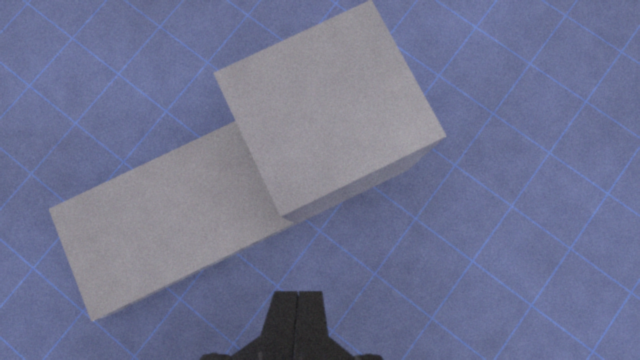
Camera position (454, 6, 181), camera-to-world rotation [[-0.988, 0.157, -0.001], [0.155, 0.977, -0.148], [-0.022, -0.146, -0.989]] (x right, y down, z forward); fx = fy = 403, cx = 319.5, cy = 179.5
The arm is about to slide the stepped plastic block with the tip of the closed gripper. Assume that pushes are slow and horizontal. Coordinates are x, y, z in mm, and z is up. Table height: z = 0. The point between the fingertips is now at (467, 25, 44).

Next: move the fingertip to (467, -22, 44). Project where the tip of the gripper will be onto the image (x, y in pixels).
(280, 165)

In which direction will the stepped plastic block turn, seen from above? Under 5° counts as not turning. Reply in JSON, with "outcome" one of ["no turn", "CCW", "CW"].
{"outcome": "no turn"}
